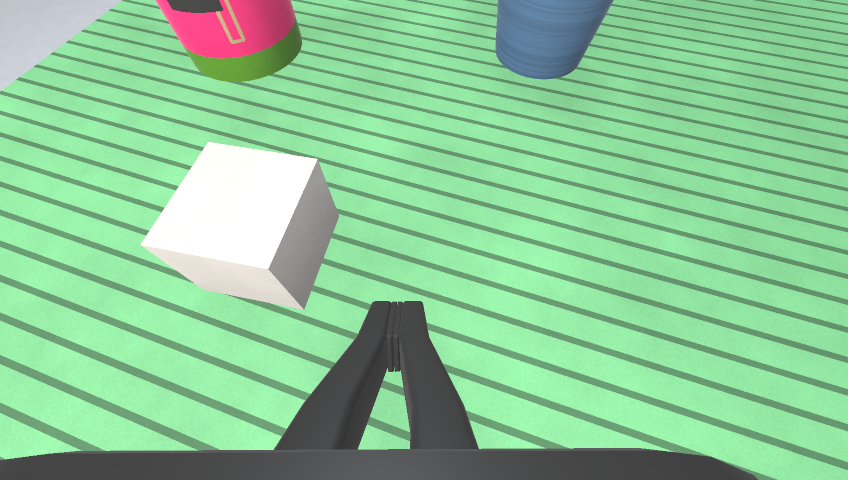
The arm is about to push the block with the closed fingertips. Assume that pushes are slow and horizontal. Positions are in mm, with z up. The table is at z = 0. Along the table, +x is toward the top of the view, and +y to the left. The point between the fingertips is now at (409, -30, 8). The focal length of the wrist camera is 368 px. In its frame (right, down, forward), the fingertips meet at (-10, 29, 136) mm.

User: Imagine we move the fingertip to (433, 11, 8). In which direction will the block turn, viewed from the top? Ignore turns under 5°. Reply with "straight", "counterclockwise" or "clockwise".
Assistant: straight

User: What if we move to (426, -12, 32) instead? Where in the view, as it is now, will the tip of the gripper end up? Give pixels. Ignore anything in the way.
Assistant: (340, 248)

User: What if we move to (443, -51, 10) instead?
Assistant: (450, 237)

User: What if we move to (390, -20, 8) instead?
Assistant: (367, 370)

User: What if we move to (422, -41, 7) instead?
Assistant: (426, 286)

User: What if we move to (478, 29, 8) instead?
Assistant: (275, 172)
